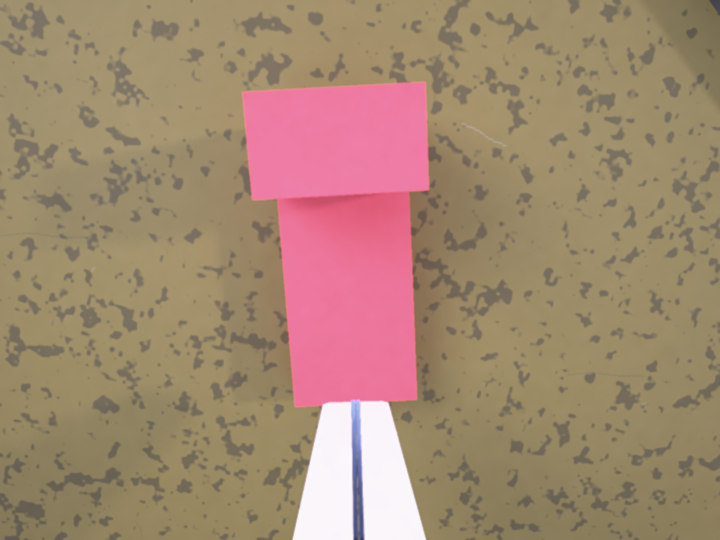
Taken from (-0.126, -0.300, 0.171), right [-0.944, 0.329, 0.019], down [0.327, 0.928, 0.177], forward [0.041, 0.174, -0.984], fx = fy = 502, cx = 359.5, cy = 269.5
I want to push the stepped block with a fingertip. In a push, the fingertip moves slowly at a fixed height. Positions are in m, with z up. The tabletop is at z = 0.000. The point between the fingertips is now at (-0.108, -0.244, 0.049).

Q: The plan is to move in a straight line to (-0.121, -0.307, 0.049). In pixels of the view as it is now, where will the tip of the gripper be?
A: (322, 158)

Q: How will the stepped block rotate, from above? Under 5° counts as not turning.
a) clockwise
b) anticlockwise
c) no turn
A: c

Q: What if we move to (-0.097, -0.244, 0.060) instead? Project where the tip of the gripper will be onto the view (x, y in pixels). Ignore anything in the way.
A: (312, 448)

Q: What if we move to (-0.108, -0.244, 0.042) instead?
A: (355, 400)
